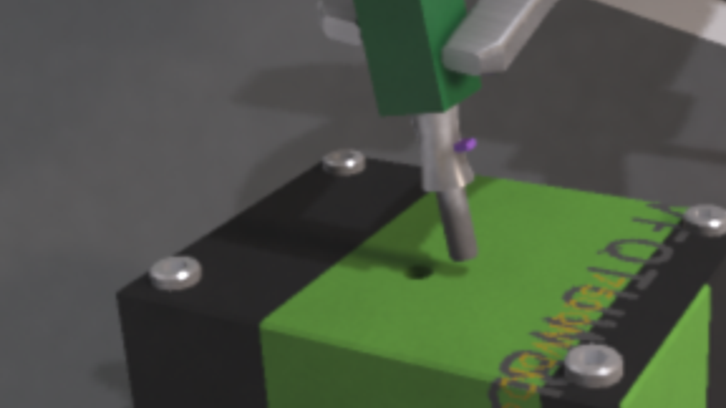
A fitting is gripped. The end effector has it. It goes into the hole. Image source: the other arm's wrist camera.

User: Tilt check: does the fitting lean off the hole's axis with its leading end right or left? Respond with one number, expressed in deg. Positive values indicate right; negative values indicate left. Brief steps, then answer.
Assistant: Leading end at [464, 256]
30 mm back along its center line: [415, 27]
If it were straight, that would be at [454, 27]
The difference has a component of 39.2 px left
At about 8.38 px/mm, that's 39.2 / 8.38 = 4.7 mm
Its rear end leans asin(4.7 / 30) = 9° that way, so its leading end points right
Answer: 9
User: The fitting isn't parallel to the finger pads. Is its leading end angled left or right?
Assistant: right
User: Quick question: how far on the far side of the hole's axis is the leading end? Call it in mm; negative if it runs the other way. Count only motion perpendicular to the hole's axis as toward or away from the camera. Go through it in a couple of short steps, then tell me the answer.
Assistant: Leading end at [464, 256], hole at [418, 272]
Gap along the axis ≈ 2.4 mm
Pushed straight in, it lands at [464, 273]
Its miss has a component of 2.7 px towards the camera
Scale that way ≈ 3.5 px/mm
Offset = 2.7 / 3.5 = 0.8 mm
Answer: -0.8
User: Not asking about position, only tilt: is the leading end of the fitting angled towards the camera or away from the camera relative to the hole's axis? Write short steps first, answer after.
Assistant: If it were straight, the fitting would be seen about 64° from end-on
It's seen about 70° from end-on
Its rear end leans 70 - 64 = 6° away from the camera, so its leading end points towards the camera
Answer: towards
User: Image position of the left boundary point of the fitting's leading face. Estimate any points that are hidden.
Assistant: [449, 259]
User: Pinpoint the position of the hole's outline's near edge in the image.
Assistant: [418, 279]
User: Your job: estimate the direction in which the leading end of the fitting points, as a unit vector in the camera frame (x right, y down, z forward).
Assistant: [0.20, 0.94, 0.28]
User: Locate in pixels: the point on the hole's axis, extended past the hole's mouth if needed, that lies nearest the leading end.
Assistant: [417, 255]
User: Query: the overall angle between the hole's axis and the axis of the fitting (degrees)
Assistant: 10 degrees
